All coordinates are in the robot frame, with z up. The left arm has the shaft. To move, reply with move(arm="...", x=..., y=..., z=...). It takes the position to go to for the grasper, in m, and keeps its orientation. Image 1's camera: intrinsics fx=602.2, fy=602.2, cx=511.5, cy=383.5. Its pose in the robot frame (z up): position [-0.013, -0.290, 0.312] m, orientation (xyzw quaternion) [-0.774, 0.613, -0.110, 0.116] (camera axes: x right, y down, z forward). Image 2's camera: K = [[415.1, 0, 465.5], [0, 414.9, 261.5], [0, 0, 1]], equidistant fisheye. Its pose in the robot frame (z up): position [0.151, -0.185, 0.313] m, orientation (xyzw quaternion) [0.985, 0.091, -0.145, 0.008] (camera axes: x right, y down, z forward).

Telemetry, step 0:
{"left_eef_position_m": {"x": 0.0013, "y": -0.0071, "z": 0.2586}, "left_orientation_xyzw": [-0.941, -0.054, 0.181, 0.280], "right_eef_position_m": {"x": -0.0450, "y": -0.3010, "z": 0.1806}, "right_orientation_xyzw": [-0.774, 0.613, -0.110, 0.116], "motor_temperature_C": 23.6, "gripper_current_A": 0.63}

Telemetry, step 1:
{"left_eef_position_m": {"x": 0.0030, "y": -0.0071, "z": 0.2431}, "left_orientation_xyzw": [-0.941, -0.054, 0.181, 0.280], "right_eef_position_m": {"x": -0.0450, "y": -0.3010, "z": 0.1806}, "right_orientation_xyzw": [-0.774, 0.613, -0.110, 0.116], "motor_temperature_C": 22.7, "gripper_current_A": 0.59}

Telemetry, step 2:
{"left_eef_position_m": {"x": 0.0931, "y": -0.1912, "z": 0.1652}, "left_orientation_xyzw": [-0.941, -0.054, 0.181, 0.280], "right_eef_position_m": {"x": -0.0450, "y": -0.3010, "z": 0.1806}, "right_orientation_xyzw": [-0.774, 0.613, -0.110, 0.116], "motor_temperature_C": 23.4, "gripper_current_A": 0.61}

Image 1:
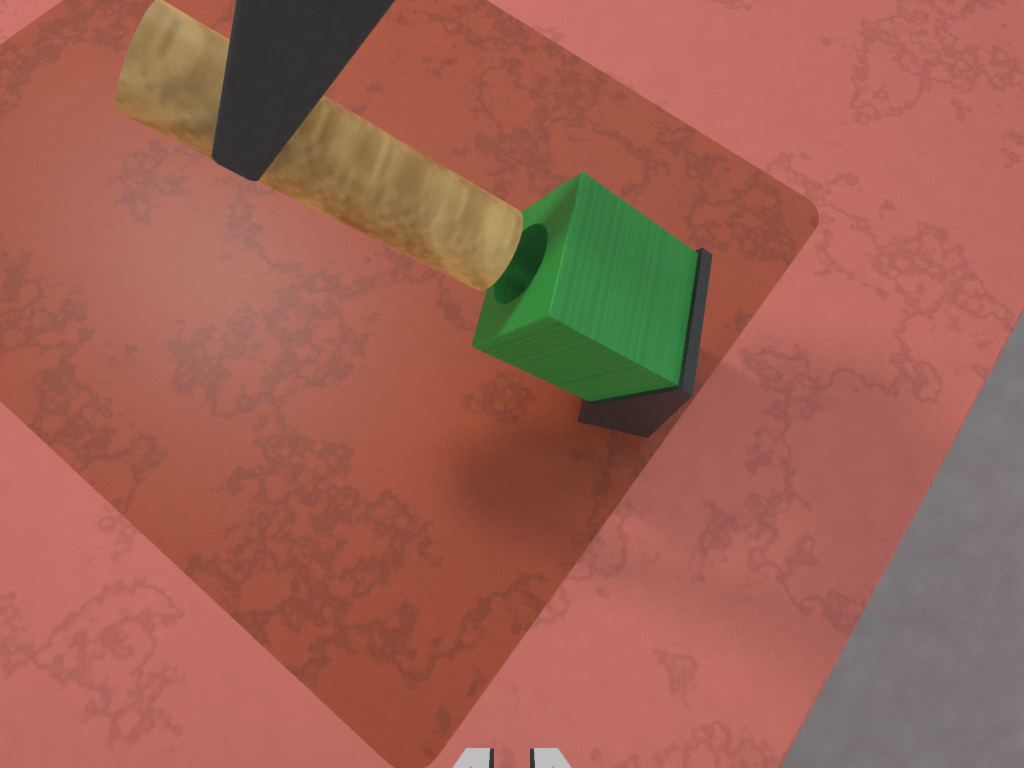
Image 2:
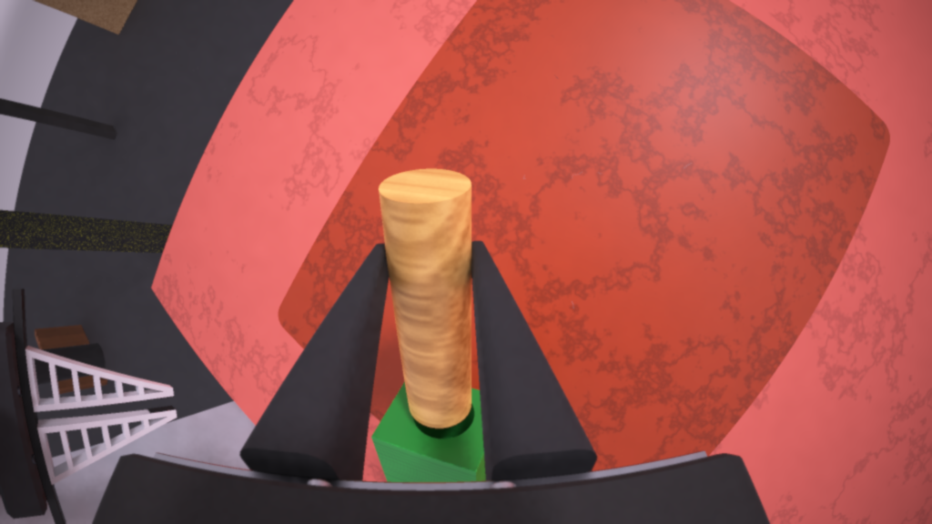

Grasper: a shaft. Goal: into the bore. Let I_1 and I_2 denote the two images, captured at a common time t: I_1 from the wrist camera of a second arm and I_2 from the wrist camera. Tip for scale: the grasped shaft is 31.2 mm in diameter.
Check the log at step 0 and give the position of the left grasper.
{"x": 0.0013, "y": -0.0071, "z": 0.2586}
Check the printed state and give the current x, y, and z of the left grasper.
{"x": 0.0931, "y": -0.1912, "z": 0.1652}
